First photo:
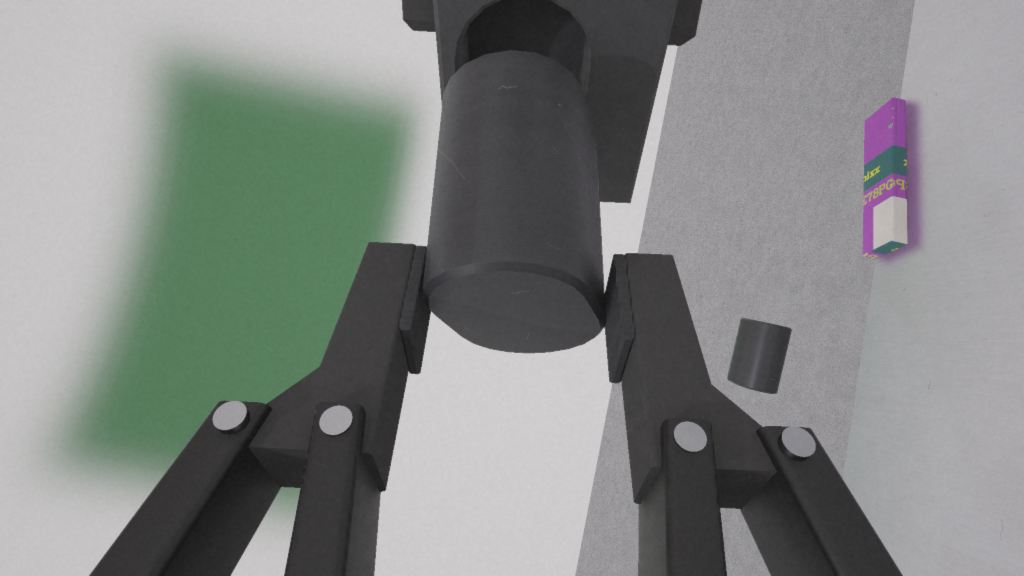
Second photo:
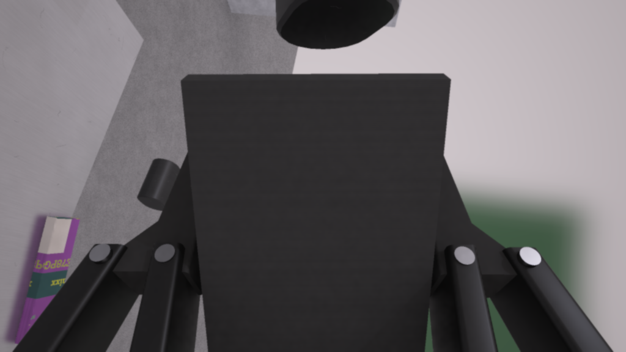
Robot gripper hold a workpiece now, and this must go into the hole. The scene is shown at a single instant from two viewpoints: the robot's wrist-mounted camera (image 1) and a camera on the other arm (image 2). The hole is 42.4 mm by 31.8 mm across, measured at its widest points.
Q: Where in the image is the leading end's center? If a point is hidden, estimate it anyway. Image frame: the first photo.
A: [522, 120]

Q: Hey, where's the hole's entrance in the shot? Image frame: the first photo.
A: [523, 87]

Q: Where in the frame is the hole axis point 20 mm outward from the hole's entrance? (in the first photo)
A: [521, 133]

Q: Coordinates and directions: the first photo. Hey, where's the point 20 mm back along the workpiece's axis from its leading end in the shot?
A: [520, 191]

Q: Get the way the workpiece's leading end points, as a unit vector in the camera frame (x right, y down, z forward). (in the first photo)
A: [0.02, -0.90, 0.44]

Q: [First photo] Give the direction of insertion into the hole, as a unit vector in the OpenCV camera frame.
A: [0.04, -0.76, 0.65]

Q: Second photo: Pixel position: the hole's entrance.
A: [333, 76]

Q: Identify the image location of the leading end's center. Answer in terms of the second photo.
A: [334, 26]

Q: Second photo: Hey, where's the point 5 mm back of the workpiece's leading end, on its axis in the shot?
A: [333, 9]

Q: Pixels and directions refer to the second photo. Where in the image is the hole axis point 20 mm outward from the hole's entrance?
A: [334, 6]

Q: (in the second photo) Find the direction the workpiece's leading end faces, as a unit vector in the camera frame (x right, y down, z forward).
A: [0.03, 1.00, 0.01]

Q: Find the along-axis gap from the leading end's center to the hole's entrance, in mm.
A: 14.7

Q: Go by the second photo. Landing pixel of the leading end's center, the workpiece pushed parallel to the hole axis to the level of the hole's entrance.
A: [333, 76]

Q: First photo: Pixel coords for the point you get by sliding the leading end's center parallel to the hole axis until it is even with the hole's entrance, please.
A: [523, 87]

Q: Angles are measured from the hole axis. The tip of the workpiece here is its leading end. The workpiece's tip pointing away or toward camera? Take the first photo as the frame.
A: toward

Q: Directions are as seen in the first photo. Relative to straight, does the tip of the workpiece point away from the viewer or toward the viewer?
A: toward

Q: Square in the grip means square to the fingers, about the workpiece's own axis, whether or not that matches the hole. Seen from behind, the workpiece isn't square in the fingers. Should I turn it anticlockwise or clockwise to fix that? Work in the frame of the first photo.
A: clockwise

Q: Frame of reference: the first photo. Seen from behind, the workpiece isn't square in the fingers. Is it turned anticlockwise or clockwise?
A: anticlockwise

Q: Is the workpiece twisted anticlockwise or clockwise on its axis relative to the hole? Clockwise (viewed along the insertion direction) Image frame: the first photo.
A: Anticlockwise

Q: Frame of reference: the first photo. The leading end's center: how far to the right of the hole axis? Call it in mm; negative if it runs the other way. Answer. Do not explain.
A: 0.0

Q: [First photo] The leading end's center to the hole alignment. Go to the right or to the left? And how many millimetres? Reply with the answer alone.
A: 0.0 mm

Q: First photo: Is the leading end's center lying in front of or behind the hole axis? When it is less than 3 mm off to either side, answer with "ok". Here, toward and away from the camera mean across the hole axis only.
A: ok

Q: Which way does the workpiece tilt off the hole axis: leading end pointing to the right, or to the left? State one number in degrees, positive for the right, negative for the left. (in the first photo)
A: -1

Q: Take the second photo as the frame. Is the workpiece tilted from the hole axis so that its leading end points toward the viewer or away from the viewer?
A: Toward

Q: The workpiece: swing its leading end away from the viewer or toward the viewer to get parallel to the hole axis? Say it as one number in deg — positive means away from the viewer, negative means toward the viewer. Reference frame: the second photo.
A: 14
